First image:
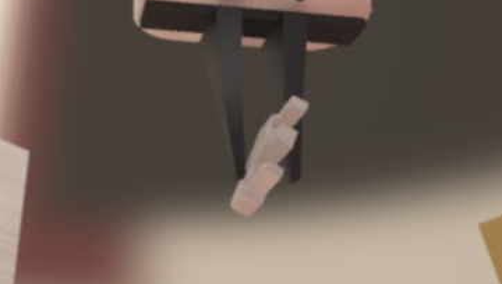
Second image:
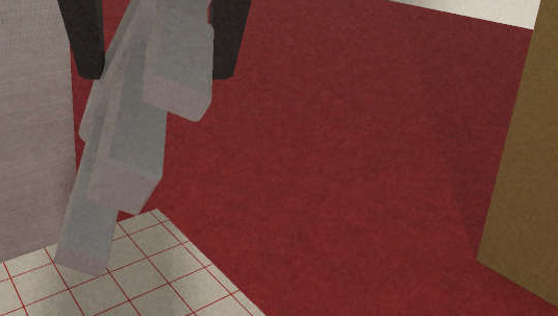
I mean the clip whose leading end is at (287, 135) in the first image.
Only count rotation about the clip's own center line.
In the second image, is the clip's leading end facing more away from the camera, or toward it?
Toward
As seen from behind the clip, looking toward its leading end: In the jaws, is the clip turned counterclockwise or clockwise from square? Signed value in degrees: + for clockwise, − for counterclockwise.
-25
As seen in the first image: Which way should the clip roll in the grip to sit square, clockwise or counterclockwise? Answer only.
Counterclockwise
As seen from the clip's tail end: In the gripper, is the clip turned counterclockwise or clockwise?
Counterclockwise
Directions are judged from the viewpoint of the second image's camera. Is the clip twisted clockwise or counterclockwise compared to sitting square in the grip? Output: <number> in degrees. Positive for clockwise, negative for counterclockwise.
25
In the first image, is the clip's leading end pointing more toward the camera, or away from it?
Toward
